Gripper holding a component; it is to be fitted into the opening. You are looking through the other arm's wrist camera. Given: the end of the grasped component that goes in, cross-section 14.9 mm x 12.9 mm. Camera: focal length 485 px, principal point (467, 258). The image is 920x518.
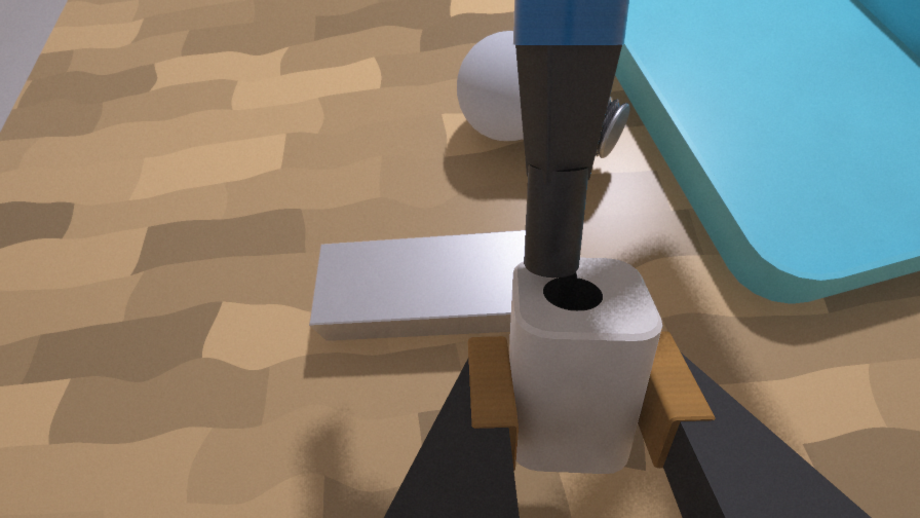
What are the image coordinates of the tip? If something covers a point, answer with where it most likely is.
(551, 266)

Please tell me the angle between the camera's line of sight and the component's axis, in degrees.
65

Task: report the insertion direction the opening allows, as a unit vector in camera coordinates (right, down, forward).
[0.01, 0.85, 0.52]

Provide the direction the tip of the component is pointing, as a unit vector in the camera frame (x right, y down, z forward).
[0.00, 0.91, 0.41]

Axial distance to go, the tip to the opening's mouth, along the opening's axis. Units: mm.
4.7 mm

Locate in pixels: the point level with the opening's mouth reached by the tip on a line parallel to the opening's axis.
(549, 282)

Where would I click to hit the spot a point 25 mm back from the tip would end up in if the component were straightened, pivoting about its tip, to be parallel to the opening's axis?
(560, 164)

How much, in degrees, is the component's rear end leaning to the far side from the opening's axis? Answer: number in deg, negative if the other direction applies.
+7

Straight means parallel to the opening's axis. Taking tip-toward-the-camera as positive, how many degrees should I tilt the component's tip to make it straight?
-7 degrees

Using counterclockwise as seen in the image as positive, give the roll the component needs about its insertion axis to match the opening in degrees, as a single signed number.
-27

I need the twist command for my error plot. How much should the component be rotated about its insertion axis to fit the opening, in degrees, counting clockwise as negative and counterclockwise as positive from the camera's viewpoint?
-27°

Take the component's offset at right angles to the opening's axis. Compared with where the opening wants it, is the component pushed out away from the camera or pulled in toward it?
Pushed out

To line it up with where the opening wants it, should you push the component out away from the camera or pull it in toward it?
Pull in

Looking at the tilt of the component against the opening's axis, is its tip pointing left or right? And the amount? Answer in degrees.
1° right

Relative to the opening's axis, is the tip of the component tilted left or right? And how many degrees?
1° right
